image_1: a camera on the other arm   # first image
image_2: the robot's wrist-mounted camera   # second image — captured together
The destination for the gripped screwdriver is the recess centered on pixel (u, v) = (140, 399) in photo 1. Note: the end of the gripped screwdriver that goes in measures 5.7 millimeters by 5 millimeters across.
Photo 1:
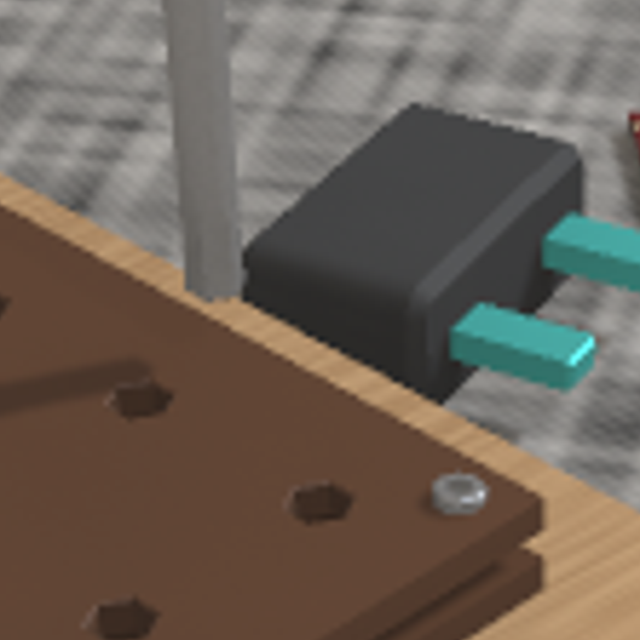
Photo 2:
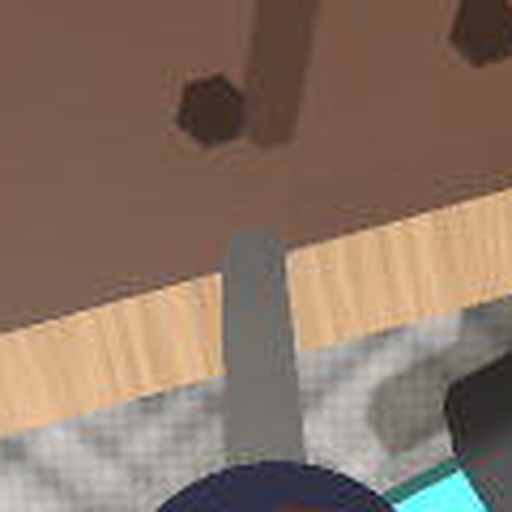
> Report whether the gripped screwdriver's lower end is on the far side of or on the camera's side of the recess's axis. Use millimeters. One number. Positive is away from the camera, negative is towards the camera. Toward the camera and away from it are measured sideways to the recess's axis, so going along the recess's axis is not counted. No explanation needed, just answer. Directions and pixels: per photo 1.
7.1

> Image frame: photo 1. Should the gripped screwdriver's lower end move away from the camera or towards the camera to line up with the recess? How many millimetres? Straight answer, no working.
7.1 mm towards

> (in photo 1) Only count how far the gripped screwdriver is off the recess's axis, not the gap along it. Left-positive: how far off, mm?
-8.0 mm

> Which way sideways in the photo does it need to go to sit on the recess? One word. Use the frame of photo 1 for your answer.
left

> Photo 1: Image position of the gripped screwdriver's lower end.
[215, 289]

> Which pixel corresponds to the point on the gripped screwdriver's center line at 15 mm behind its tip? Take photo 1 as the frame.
[205, 154]

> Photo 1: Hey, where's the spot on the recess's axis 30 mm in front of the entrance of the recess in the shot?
[116, 128]

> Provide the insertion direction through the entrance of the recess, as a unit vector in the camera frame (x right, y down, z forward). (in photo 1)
[0.05, 0.83, 0.55]

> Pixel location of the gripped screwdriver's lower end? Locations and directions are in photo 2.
[252, 253]

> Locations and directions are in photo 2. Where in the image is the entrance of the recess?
[212, 110]

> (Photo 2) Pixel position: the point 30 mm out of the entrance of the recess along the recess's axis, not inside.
[211, 242]

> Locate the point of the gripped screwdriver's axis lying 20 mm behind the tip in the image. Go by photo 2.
[259, 352]

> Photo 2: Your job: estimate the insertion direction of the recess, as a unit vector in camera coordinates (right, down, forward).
[-0.03, -0.59, 0.81]

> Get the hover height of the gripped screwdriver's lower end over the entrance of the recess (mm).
7.5

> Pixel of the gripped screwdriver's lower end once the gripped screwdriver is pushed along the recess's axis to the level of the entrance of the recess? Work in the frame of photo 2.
[251, 221]

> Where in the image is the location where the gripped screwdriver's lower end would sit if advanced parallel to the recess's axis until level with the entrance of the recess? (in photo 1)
[219, 353]

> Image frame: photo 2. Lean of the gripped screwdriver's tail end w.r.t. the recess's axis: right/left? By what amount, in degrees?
1° right
